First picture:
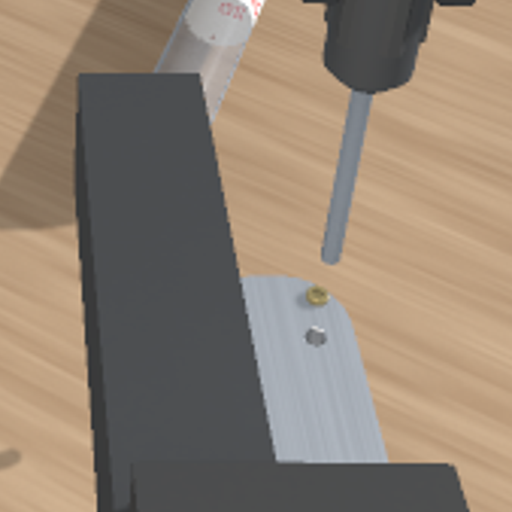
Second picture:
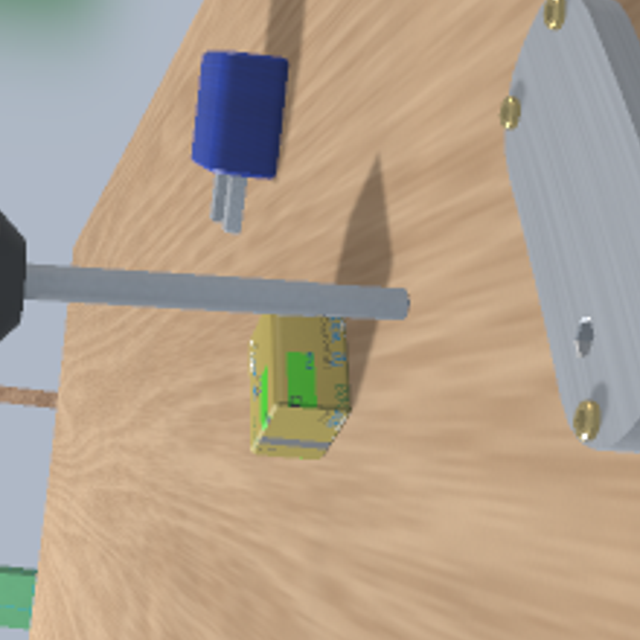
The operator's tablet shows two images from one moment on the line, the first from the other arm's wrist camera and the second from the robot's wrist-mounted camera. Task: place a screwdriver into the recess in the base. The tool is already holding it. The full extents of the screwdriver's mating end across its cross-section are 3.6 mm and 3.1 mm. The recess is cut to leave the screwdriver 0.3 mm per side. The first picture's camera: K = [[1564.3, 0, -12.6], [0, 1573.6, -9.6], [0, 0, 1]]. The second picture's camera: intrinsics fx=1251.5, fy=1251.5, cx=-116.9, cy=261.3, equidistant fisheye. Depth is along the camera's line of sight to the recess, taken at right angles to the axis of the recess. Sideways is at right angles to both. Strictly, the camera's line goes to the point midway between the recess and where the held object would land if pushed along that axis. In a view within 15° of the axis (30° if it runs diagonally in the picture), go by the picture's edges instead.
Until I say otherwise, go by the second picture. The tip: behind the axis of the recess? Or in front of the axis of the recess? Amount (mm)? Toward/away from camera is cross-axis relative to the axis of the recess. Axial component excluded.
0.6 mm in front
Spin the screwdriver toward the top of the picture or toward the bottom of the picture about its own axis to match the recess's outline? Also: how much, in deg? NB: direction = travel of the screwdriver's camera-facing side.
Can't tell exactly from this view: somewhere between 33° up and 4° down. I'd look again from closer, or from another side.
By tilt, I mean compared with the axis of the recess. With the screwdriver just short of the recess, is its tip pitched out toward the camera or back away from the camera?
Back away from the camera
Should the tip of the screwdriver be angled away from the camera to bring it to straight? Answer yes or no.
no
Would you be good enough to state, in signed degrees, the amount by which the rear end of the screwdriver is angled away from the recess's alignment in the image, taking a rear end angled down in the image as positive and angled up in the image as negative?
+3°
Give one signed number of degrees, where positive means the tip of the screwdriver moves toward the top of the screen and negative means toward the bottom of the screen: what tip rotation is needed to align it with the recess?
-3
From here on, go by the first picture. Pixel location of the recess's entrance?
[315, 336]
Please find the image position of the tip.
[329, 259]
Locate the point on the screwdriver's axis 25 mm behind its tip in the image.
[351, 150]
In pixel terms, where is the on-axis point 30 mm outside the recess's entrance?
[345, 225]
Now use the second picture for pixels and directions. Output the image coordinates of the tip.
[404, 304]
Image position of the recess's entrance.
[584, 337]
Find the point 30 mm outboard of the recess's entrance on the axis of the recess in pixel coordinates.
[328, 310]
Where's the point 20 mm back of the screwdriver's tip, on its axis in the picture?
[221, 293]
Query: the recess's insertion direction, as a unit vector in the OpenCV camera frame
[0.99, 0.11, -0.09]
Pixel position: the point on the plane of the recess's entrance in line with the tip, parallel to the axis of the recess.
[588, 325]
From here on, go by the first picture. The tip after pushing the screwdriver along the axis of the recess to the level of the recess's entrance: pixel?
[308, 339]
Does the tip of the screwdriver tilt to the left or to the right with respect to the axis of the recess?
right
